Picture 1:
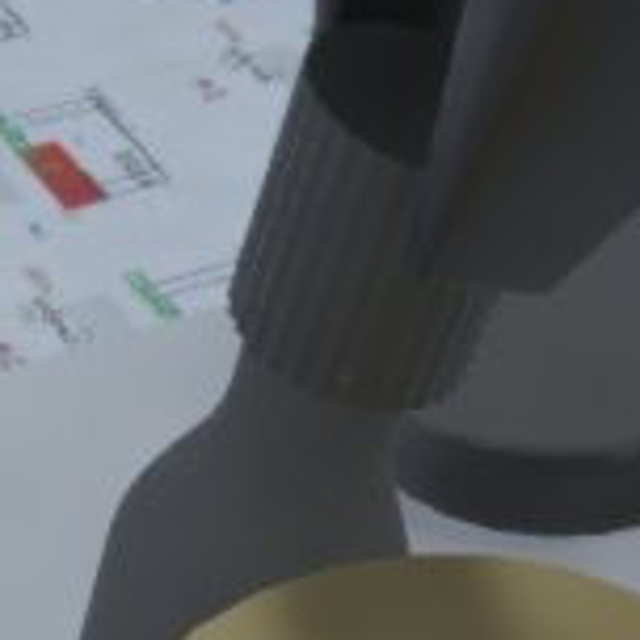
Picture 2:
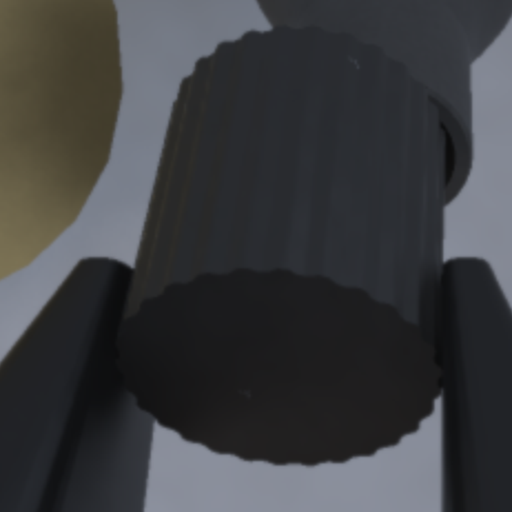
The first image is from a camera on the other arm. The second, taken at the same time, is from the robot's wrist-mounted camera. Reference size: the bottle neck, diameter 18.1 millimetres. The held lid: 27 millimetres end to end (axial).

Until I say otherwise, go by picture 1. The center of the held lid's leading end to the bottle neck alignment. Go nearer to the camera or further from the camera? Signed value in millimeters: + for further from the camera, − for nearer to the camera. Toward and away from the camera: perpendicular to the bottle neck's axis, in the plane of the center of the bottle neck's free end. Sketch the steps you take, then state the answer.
Picture 1: leading end at (349, 329), bottle neck at (351, 298)
Picture 2: leading end at (309, 143), bottle neck at (375, 158)
Let g be the gap along the axis, d the offset away from picture 1's camera, and s the offset to the right in picture 1
s ≈ 0.8 mm
In picture 1 it looks -2.9 mm out along the axis: 0.82 g + 0.57 d = -2.9
In picture 2 it looks -6.0 mm across the axis (right is positive): 0.91 d - 0.41 s = -6.0
Solving: g = 0.8 mm, d = -6.2 mm
=> 6.2
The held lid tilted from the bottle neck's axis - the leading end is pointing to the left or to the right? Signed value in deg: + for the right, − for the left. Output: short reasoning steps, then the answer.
Leading end at (349, 329)
20 mm back along its center line: (411, 162)
If it were straight, that would be at (406, 160)
The difference has a component of 5.2 px to the right
At about 10.99 px/mm, that's 5.2 / 10.99 = 0.5 mm
Its back end leans asin(0.5 / 20) = 1° that way, so its leading end points to the left
=> -1
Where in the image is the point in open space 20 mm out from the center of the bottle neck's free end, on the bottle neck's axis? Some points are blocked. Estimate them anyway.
(407, 131)
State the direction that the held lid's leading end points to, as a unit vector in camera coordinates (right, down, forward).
[-0.36, 0.65, 0.67]
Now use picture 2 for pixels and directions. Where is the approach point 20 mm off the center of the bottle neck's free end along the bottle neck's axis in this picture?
(366, 320)
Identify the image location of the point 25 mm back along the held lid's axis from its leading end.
(282, 361)
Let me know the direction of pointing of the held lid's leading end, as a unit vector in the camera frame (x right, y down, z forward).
[0.01, -0.81, 0.58]
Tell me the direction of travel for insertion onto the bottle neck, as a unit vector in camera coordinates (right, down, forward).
[0.00, -0.80, 0.60]
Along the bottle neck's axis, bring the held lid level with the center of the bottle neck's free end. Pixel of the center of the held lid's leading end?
(310, 137)
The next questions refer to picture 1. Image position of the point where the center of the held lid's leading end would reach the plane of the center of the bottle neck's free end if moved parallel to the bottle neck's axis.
(347, 335)
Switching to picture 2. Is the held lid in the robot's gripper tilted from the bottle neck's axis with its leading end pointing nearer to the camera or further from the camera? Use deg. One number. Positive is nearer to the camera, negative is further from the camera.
1
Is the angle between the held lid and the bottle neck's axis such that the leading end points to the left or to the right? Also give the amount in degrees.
0 degrees
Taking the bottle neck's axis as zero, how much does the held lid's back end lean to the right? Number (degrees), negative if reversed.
0
